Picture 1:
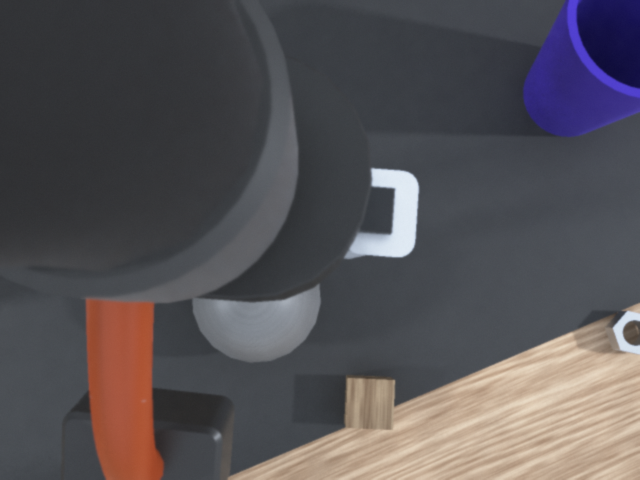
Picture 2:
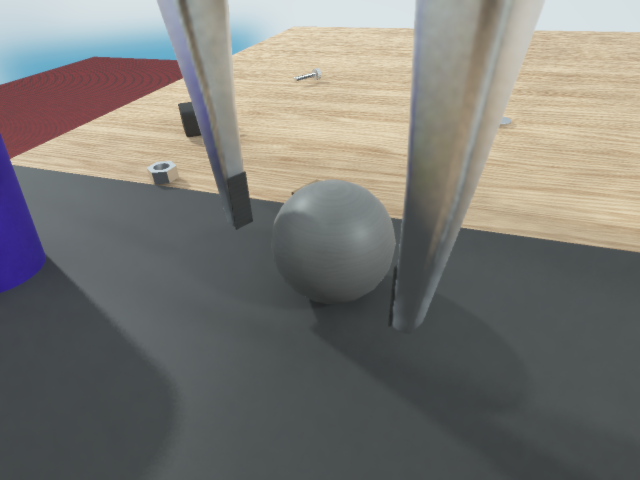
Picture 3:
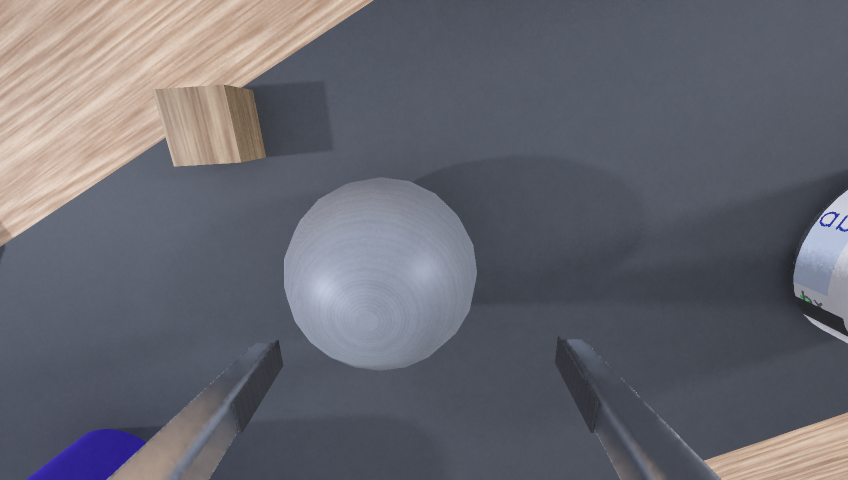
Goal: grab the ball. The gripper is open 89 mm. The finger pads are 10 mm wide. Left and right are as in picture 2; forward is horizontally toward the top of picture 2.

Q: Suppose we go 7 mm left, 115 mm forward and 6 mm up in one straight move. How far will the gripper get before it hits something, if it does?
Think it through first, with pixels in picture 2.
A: Path of the gripper's tip: (309, 265) to (302, 144)
Height above the table: 36 mm to 42 mm
After 36 mm, a finger hits the ball at (380, 251).
Answer: About 36 mm
